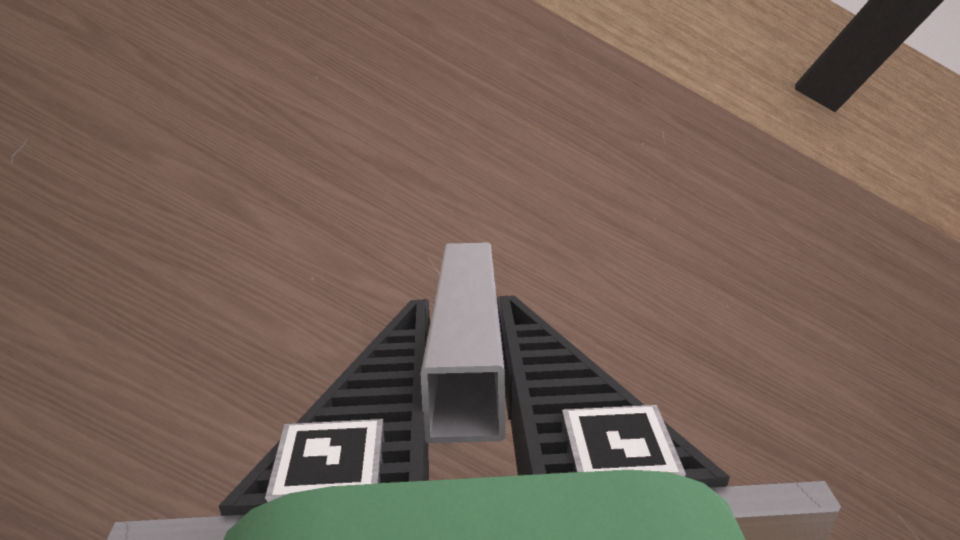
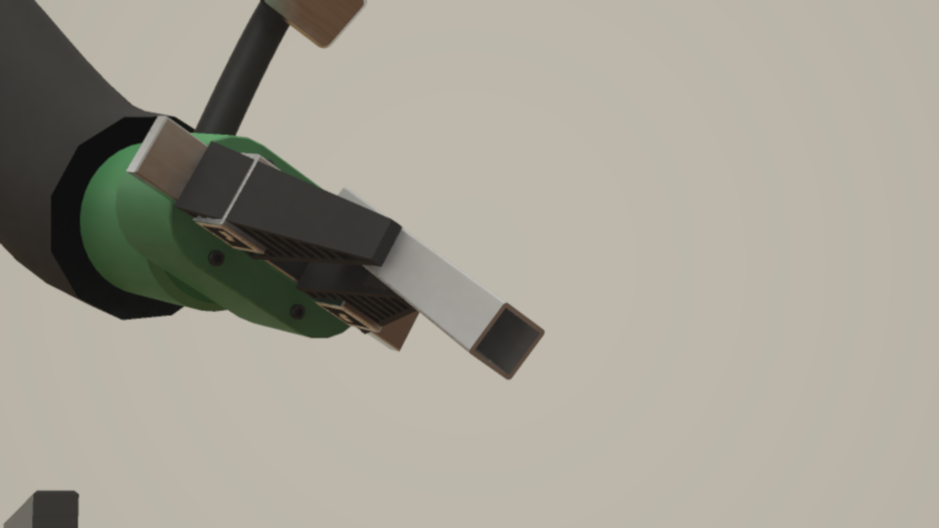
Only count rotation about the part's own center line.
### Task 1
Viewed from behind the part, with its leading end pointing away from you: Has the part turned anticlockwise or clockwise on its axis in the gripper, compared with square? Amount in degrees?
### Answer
0°
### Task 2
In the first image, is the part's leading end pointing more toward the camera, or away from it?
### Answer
away
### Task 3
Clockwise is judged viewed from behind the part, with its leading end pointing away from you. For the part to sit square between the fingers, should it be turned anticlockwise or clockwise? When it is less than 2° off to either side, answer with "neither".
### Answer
neither
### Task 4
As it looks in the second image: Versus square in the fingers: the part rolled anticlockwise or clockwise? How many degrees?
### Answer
0°
